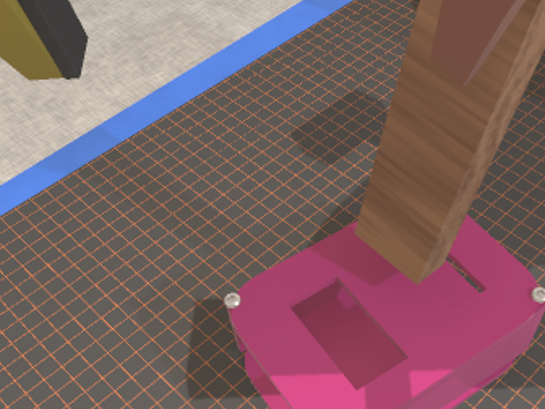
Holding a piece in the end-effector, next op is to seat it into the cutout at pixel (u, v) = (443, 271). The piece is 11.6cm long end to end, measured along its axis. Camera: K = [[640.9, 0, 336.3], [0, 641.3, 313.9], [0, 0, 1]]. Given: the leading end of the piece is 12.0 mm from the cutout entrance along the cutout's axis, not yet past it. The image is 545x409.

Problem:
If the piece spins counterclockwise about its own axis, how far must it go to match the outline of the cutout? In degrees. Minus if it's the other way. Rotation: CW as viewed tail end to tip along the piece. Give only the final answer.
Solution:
-11
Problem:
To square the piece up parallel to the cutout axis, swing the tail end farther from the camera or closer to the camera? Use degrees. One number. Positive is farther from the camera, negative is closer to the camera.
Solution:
-5
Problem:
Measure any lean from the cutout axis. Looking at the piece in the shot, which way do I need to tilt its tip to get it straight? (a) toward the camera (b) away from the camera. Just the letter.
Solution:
b
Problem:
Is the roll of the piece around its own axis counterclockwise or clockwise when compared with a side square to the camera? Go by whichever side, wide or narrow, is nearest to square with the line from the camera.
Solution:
clockwise
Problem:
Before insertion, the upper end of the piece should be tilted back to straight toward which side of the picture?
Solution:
Left
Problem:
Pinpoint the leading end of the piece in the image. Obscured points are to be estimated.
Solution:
(397, 250)
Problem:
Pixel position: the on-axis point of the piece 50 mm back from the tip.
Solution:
(436, 147)
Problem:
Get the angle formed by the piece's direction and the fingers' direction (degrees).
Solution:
15°
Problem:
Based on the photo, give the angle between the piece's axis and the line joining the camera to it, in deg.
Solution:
45°
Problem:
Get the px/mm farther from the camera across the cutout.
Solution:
2.0
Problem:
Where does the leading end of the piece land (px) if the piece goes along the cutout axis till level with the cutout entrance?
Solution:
(395, 270)
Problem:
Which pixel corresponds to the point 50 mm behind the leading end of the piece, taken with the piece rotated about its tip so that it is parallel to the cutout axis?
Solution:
(407, 150)
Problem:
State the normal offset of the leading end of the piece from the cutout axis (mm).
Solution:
18.8 mm
